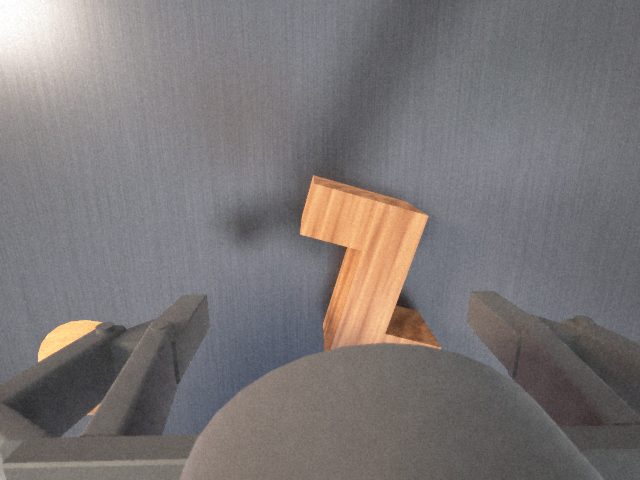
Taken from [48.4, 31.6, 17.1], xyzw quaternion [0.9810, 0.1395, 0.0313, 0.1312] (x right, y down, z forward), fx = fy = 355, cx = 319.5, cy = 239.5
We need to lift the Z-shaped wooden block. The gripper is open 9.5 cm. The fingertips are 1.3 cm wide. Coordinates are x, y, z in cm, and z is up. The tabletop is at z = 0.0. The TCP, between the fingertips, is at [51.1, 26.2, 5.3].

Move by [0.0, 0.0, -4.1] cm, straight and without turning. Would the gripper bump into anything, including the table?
No
